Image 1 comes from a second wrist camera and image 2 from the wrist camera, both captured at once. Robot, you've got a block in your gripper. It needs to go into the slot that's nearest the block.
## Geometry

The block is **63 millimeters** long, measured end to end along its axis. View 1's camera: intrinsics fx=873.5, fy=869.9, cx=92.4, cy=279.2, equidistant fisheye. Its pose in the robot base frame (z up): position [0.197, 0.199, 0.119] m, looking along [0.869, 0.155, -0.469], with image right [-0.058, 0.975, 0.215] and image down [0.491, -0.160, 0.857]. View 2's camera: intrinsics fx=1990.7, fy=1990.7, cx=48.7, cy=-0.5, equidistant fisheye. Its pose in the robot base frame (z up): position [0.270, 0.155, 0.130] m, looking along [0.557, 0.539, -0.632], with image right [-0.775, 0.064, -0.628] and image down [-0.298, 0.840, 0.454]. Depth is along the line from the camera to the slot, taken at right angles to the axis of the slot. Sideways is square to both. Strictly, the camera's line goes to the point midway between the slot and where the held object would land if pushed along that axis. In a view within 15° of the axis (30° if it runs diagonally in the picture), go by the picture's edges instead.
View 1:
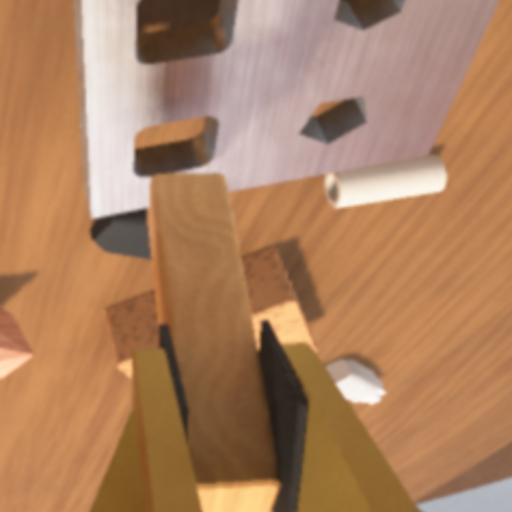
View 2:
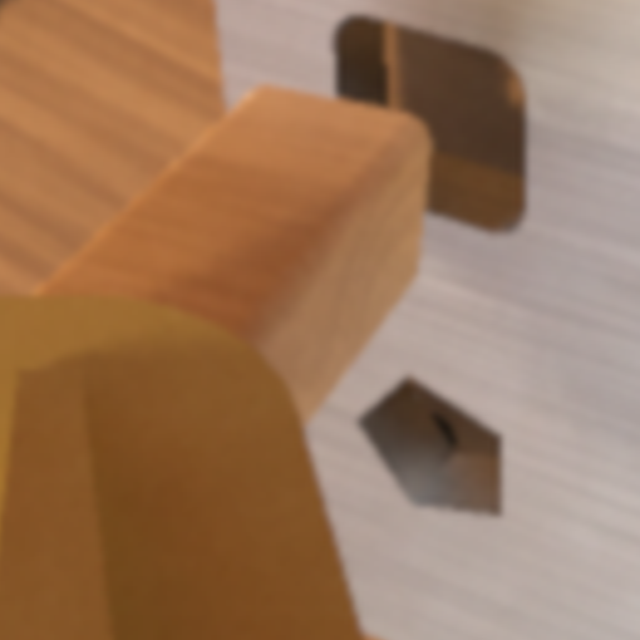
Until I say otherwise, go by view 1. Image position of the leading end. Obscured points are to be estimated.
(186, 198)
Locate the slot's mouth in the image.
(175, 148)
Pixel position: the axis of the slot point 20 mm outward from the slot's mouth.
(204, 234)
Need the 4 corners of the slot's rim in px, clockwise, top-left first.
(134, 128), (220, 113), (212, 165), (132, 180)
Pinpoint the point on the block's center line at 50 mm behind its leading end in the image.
(218, 431)
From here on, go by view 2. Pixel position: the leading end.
(334, 184)
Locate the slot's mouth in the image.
(428, 125)
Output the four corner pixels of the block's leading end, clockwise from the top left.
(256, 85), (427, 121), (412, 283), (248, 243)
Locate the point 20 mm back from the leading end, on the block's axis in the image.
(221, 312)
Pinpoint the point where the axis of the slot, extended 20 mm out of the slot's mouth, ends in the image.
(282, 269)
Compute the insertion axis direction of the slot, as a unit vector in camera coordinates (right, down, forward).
[0.63, -0.45, 0.63]
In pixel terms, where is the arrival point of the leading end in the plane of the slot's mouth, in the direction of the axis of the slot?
(410, 111)
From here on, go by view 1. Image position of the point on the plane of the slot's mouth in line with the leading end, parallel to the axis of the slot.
(170, 153)
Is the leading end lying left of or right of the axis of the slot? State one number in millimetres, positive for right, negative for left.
-1.2
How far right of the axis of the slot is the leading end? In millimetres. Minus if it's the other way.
-1.2
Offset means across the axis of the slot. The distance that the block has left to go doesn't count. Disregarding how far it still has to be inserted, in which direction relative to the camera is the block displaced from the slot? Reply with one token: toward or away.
away
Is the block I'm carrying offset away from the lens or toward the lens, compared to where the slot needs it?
It's offset away from the lens.
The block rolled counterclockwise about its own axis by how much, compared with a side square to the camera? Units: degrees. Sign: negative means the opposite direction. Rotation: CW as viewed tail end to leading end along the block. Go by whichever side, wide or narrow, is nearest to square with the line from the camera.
-9.6
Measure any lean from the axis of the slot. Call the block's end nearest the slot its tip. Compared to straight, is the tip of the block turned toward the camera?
No
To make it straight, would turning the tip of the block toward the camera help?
Yes
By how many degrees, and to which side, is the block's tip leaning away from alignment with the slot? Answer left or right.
7.0 degrees, right
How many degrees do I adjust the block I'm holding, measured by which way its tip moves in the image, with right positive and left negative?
-7.0°
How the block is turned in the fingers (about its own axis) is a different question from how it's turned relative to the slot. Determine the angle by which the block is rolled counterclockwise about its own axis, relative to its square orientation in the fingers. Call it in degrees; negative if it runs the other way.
0.0
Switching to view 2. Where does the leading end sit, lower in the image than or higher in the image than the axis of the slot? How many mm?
higher, 1.7 mm
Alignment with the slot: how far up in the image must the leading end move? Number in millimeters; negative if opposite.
-1.7
